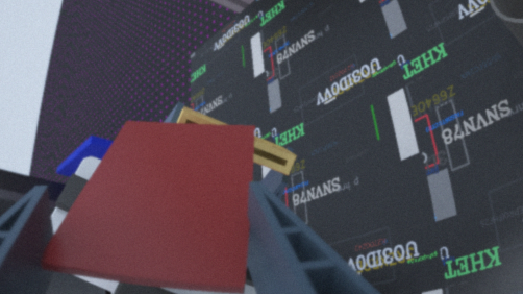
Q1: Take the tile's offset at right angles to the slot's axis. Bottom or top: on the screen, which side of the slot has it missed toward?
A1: top

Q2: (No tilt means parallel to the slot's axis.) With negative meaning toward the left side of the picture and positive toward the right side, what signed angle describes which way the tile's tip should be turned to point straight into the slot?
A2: -9°

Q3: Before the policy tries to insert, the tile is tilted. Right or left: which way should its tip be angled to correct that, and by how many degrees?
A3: Left, 9 degrees

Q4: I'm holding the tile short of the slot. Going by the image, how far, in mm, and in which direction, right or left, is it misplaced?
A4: 16.4 mm, left

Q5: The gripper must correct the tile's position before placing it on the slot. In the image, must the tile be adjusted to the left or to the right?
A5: To the right

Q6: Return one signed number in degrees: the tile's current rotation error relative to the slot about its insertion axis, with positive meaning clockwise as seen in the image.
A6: -23

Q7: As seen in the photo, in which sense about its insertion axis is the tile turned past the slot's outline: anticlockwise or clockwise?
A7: anticlockwise

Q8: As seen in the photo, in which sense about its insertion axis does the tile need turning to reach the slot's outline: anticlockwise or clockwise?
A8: clockwise

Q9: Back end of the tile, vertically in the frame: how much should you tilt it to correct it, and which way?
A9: 22°, up

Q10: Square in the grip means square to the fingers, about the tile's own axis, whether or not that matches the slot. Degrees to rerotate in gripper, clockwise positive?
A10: +2°
